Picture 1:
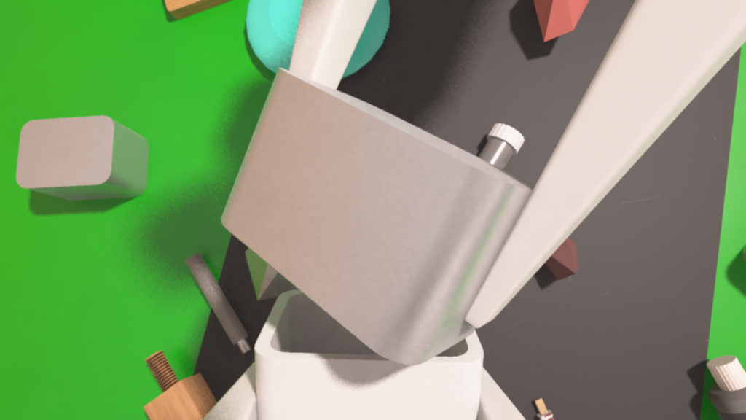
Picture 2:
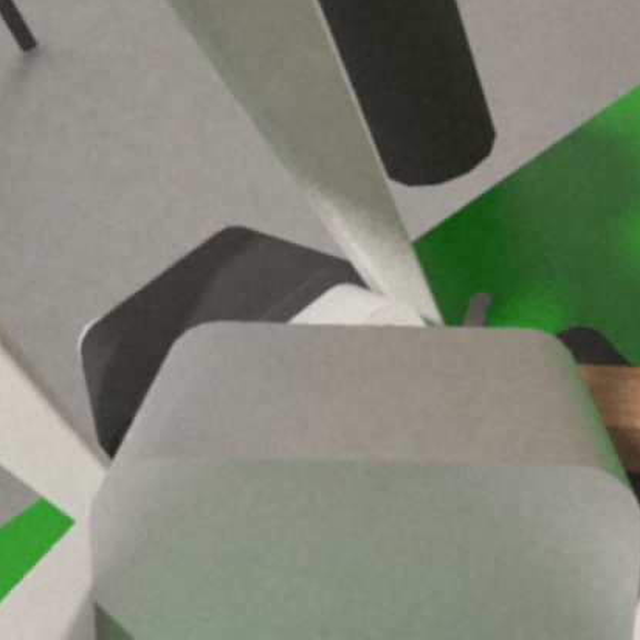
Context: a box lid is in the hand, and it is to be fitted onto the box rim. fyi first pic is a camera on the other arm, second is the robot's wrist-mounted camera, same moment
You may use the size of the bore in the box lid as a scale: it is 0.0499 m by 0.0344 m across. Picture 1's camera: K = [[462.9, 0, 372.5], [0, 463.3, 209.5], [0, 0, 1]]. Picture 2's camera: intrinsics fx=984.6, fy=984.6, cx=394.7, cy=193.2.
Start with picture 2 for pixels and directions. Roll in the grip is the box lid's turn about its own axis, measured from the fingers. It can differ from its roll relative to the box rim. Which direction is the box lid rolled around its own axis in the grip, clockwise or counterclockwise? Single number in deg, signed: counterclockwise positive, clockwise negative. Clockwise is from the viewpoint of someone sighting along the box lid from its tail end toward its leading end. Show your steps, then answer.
Across its leading end, its midline runs from (167, 454) to (571, 462)
Square in the fingers, that would run from (167, 454) to (571, 462)
So it's rolled about 0°
Final answer: 0

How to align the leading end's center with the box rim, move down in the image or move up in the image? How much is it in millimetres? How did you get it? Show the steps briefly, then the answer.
Leading end at (370, 458), box rim at (336, 481)
Gap along the axis ≈ 14.5 mm
Pushed straight on, it lands at (339, 430)
Its miss has a component of 50.6 px up in the image
Scale that way ≈ 6.69 px/mm
Offset = 50.6 / 6.69 = 7.6 mm
Final answer: Down, 7.6 mm

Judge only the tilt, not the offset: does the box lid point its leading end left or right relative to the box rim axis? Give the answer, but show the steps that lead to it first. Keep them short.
Leading end at (370, 458)
30 mm back along its center line: (366, 606)
If it were straight, that would be at (460, 539)
The difference has a component of 86.9 px left
At about 9.0 px/mm, that's 86.9 / 9.0 = 9.7 mm
Its tail end leans asin(9.7 / 30) = 19° that way, so its leading end points right
Final answer: Right

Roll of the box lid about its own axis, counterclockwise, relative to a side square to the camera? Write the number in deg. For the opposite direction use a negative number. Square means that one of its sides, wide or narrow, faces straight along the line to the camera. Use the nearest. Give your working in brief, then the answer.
Across its leading end, its midline runs from (167, 454) to (571, 462)
Square to the camera, that would run from (167, 453) to (571, 463)
So it's rolled about 0°
Final answer: 0

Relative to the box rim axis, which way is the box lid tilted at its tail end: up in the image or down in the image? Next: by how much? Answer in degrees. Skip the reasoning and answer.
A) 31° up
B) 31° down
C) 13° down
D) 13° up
C

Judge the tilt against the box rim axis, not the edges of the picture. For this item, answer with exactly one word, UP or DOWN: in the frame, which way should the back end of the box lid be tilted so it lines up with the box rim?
UP

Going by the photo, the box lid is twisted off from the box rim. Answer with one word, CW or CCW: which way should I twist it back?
CCW

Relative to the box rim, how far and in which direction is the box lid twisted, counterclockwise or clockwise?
It's twisted 35° clockwise.
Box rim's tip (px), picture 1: (369, 320)
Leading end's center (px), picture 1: (349, 273)
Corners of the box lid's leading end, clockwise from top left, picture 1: (206, 213), (319, 215), (482, 328), (402, 376)
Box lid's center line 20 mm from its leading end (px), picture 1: (387, 192)
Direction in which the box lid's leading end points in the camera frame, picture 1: [-0.41, 0.88, 0.23]
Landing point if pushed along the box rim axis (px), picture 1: (348, 332)

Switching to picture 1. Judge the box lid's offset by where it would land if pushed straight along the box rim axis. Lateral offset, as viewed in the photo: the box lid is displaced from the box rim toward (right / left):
Left

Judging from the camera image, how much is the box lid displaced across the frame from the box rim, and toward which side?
5.0 mm toward the left

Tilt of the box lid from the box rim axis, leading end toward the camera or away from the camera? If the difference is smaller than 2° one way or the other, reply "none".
none

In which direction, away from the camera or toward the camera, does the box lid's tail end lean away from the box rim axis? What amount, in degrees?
Toward, 1°
